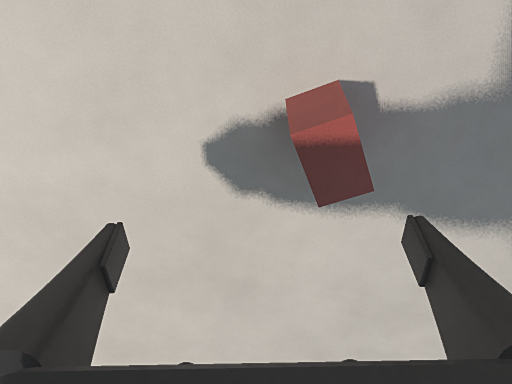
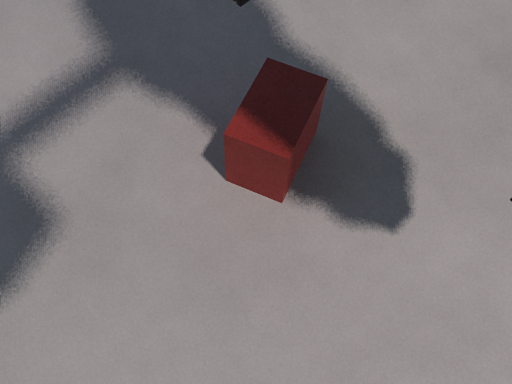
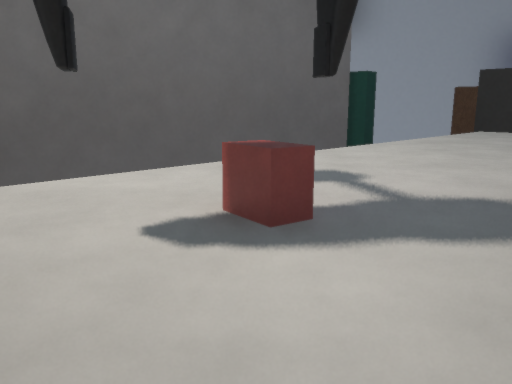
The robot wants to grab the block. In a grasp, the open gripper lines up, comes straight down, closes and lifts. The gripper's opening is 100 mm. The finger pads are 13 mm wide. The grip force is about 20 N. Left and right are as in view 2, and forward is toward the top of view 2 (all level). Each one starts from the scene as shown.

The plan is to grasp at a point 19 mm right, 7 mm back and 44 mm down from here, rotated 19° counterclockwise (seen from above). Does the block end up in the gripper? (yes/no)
no

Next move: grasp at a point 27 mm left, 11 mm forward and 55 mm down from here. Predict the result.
It's held firmly, and lifts cleanly.

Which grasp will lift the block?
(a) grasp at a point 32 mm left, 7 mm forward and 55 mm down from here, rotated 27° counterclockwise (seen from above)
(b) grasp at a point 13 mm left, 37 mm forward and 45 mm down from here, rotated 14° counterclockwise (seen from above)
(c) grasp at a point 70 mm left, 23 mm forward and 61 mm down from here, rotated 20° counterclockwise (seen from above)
(a)

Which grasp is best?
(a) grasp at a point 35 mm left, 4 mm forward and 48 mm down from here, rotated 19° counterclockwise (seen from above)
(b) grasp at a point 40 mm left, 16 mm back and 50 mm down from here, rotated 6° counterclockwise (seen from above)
(a)

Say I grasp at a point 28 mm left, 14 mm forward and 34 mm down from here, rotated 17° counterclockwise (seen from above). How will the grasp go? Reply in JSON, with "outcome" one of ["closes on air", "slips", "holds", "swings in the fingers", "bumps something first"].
{"outcome": "holds"}

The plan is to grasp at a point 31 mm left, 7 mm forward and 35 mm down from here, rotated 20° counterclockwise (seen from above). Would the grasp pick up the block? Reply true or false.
true

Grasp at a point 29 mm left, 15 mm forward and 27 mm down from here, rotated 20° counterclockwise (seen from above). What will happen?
The fingers miss it, and close on air.

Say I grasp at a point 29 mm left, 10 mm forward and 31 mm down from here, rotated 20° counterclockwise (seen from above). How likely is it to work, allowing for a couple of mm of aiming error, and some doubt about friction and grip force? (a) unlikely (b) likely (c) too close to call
c
